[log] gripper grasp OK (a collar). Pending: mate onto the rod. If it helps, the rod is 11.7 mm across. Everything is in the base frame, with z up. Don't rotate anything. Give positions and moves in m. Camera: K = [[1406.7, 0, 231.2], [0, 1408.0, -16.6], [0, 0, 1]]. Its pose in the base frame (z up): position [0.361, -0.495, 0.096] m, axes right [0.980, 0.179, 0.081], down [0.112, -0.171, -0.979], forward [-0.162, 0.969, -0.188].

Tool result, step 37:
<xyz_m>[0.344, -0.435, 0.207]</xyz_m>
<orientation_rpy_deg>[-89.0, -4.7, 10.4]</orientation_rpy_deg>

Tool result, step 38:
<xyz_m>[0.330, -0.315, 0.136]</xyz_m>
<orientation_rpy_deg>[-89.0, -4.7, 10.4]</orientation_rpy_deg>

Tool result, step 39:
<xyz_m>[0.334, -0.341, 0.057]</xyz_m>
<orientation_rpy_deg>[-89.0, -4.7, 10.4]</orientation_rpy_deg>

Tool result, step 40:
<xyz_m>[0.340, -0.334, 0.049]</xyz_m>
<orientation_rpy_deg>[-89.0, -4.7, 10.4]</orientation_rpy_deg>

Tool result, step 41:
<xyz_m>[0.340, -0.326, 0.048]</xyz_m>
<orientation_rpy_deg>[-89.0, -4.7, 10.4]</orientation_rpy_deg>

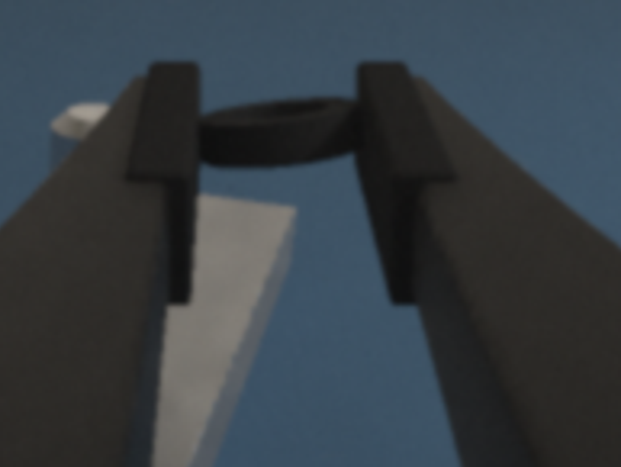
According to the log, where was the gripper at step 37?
[0.344, -0.435, 0.207]
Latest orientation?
[-89.0, -4.7, 10.4]
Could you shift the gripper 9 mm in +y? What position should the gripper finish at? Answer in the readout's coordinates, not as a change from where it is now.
[0.340, -0.317, 0.048]
